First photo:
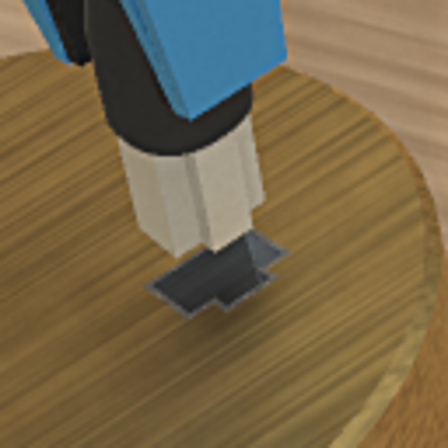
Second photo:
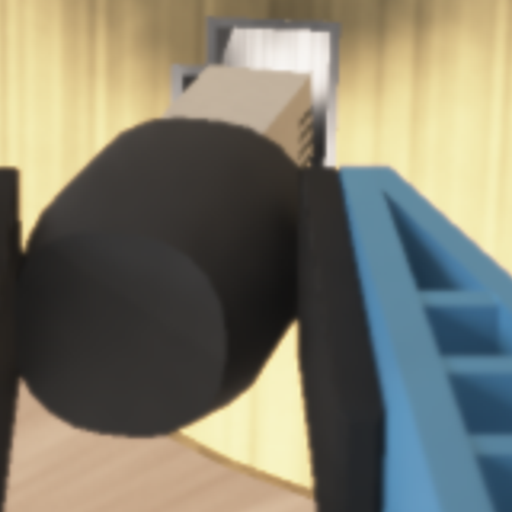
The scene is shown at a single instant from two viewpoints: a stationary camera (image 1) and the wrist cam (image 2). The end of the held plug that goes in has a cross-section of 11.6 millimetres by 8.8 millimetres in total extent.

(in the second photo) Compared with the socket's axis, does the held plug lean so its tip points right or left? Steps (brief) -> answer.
Tip at [260, 156]
30 mm back along its center line: [131, 318]
If it were straight, that would be at [211, 323]
The difference has a component of 78.4 px left
At about 18.77 px/mm, that's 78.4 / 18.77 = 4.2 mm
Its back end leans asin(4.2 / 30) = 8° that way, so its tip points right
Answer: Right
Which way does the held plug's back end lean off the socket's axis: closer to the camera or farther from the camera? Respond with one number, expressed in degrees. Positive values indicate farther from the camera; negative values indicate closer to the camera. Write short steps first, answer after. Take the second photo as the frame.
Tip at [260, 156]
30 mm back along its center line: [131, 318]
If it were straight, that would be at [211, 323]
The difference has a component of 19.6 px farther from the camera
At about 17.45 px/mm, that's 19.6 / 17.45 = 1.1 mm
Its back end leans asin(1.1 / 30) = 2° that way, so its tip points closer to the camera
Answer: 2
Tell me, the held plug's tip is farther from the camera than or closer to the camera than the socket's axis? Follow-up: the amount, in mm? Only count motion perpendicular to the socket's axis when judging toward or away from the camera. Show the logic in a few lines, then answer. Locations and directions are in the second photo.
The second photo: tip at [260, 156], socket at [270, 120]
The first photo: tip at [202, 216], socket at [216, 269]
Let g be the gap along the axis, d the offset away from the second photo's camera, and s the offset to the right in the second photo
s ≈ 0.0 mm
In the second photo it looks 2.3 mm out along the axis: 0.3 g + 0.96 d = 2.3
In the first photo it looks 5.8 mm out along the axis: 0.8 g + 0.11 d + 0.6 s = 5.8
Solving: g = 7.2 mm, d = 0.1 mm
Answer: 0.1 mm farther
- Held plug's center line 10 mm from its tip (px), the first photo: [187, 145]
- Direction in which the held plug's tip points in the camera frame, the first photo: [0.22, 0.65, 0.73]
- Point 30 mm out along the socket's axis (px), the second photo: [225, 274]
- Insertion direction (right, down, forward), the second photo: [0.12, -0.34, 0.93]
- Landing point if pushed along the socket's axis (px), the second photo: [270, 123]
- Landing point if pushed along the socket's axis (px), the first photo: [218, 268]
